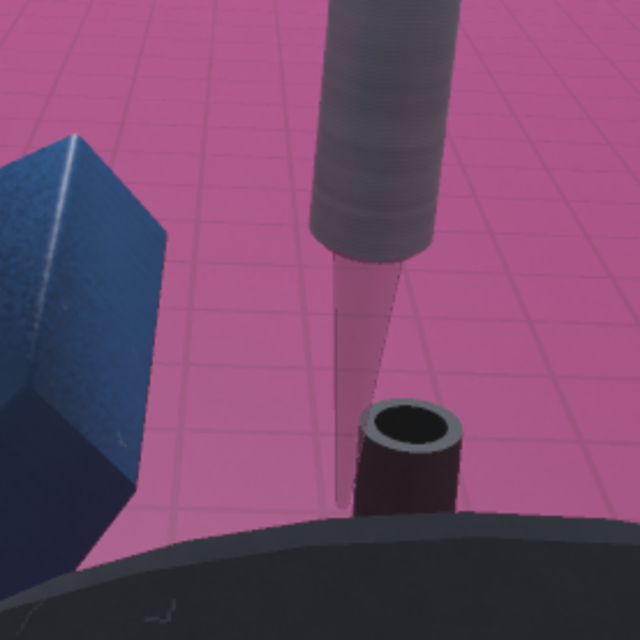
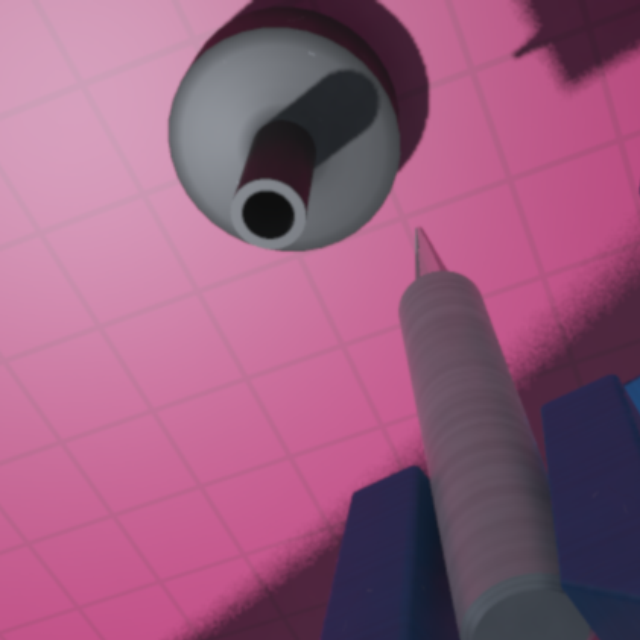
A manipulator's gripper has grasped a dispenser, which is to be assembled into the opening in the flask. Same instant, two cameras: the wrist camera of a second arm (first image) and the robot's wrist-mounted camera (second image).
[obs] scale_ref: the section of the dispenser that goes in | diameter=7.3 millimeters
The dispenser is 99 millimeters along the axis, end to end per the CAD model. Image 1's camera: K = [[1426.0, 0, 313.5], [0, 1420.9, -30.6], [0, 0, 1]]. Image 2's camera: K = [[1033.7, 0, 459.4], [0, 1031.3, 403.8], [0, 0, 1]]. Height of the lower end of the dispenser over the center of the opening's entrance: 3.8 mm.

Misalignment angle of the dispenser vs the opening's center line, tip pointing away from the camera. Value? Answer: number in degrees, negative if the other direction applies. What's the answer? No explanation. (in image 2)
+3.1

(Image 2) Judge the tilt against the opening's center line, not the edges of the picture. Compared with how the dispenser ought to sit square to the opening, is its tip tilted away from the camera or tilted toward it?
Away from the camera

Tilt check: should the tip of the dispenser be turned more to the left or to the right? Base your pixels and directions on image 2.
right

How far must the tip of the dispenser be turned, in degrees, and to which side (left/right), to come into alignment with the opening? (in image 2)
3.8 degrees, right

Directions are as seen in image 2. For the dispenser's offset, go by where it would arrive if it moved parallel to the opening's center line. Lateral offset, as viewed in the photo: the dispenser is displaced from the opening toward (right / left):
Right

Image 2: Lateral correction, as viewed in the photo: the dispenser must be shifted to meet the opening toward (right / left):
Left
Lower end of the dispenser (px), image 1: (342, 505)
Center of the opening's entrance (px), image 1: (411, 424)
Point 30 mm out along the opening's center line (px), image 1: (430, 191)
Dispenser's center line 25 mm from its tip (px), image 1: (364, 292)
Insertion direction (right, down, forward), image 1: [-0.06, 0.98, 0.21]
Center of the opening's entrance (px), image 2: (268, 215)
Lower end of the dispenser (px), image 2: (419, 230)
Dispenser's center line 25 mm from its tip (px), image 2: (435, 290)
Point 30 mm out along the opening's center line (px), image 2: (248, 295)
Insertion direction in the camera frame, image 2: [-0.06, -0.54, 0.84]
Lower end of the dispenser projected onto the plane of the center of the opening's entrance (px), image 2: (418, 221)
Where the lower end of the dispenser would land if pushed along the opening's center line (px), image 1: (339, 537)

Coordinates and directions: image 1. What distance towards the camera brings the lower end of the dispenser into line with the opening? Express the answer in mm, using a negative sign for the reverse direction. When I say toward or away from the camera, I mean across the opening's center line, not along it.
-24.4
